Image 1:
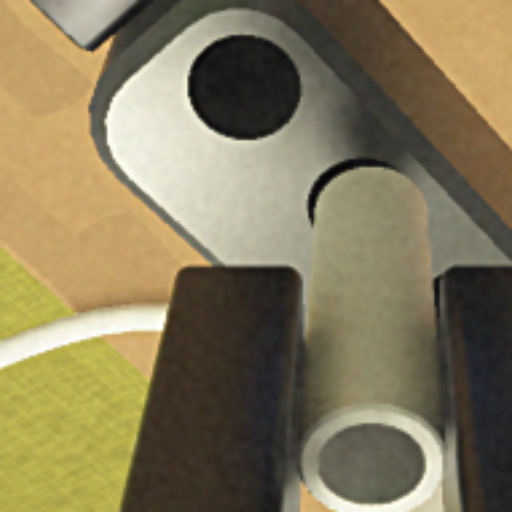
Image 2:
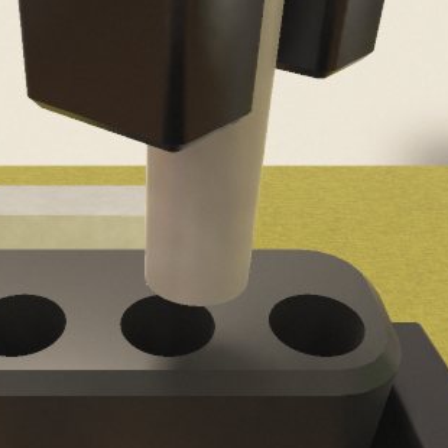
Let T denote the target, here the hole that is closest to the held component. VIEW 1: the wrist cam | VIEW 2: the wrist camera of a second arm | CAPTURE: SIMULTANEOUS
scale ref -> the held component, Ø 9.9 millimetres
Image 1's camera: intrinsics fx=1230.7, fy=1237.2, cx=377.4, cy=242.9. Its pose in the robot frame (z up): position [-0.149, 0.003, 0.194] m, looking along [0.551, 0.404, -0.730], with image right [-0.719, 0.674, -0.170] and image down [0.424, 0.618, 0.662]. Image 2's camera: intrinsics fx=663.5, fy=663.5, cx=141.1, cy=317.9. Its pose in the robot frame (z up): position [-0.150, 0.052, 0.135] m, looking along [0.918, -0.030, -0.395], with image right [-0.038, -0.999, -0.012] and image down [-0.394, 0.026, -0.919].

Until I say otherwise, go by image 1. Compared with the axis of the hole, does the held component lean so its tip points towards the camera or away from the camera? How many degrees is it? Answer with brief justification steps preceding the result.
Tip at [371, 216]
30 mm back along its center line: [371, 446]
If it were straight, that would be at [393, 435]
The difference has a component of 9.1 px away from the camera
At about 11.76 px/mm, that's 9.1 / 11.76 = 0.8 mm
Its rear end leans asin(0.8 / 30) = 2° that way, so its tip points towards the camera
So: towards, 2 degrees

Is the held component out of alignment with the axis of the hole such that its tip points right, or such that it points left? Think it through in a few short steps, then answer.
Tip at [371, 216]
30 mm back along its center line: [371, 446]
If it were straight, that would be at [393, 435]
The difference has a component of 23.0 px left
At about 14.97 px/mm, that's 23.0 / 14.97 = 1.5 mm
Its rear end leans asin(1.5 / 30) = 3° that way, so its tip points right
So: right

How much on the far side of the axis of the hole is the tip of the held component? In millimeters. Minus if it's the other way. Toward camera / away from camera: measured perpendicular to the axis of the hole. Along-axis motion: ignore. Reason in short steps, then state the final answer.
Image 1: tip at [371, 216], hole at [360, 206]
Image 2: tip at [196, 275], hole at [167, 323]
Let g be the gap along the axis, d the offset away from image 1's camera, and s the offset to the right in image 1
s ≈ 0.9 mm
In image 1 it looks 1.0 mm out along the axis: 0.48 g + 0.88 d - 0.01 s = 1.0
In image 2 it looks 4.7 mm out along the axis: 0.75 g + 0.36 d - 0.55 s = 4.7
Solving: g = 8.6 mm, d = -3.6 mm
So: -3.6

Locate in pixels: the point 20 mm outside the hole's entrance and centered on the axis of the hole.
[371, 324]

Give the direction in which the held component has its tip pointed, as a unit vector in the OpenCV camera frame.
[-0.01, -0.53, 0.85]

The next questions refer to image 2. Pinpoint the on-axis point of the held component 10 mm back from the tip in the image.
[202, 179]

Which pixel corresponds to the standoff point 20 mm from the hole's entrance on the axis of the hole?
[173, 153]

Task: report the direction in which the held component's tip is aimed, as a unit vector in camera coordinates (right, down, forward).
[-0.01, 0.79, 0.61]

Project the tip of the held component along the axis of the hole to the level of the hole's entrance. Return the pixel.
[191, 341]

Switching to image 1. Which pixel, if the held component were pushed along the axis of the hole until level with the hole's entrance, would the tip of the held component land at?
[366, 171]
